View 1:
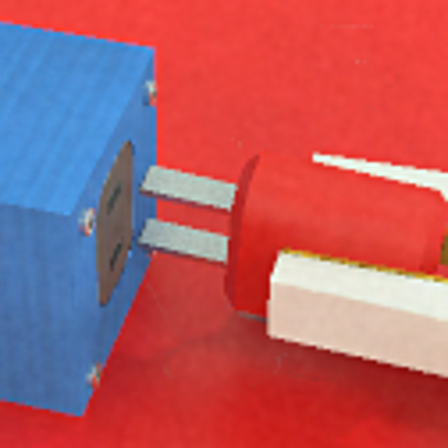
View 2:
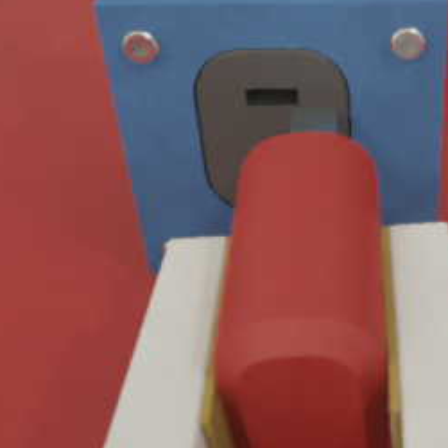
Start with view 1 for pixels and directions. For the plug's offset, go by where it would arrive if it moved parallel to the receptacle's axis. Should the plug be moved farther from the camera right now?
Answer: No
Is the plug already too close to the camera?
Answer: No
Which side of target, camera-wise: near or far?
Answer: Far.
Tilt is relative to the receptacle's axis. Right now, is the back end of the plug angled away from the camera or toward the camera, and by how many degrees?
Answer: Away from the camera, 2 degrees
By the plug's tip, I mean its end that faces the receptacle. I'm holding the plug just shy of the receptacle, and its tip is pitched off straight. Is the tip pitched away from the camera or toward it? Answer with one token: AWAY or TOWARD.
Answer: TOWARD
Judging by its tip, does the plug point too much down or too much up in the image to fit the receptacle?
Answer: up
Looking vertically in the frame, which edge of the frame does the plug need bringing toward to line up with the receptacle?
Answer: The bottom edge
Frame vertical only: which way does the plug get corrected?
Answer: Toward the bottom
